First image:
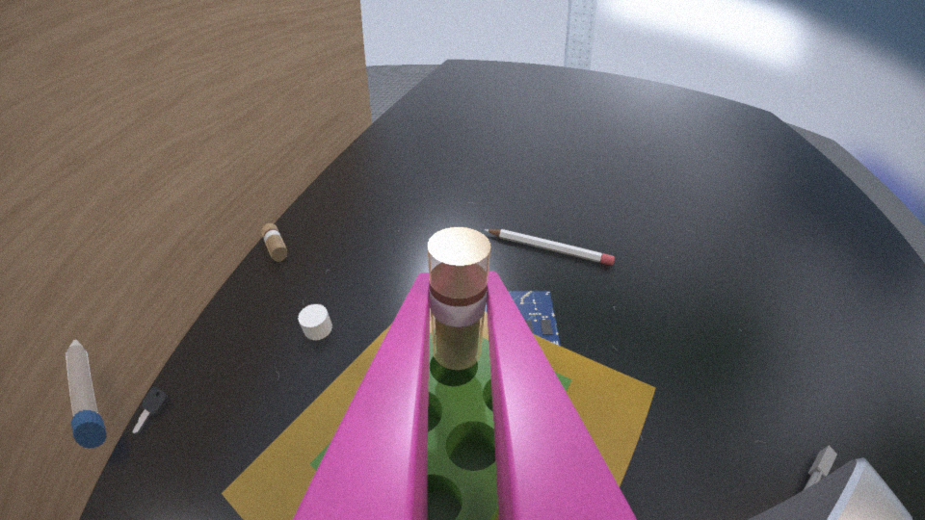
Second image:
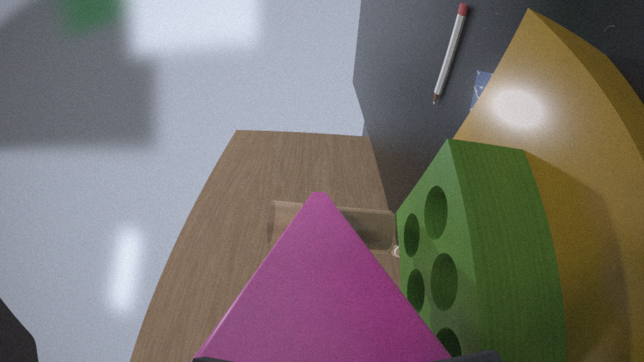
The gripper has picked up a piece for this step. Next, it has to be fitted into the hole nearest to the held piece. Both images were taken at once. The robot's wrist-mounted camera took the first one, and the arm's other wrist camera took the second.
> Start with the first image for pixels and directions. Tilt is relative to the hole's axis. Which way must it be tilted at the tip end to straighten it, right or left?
right
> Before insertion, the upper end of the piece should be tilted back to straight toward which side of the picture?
Left
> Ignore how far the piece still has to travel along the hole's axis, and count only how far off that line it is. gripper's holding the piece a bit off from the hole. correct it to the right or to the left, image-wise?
to the left
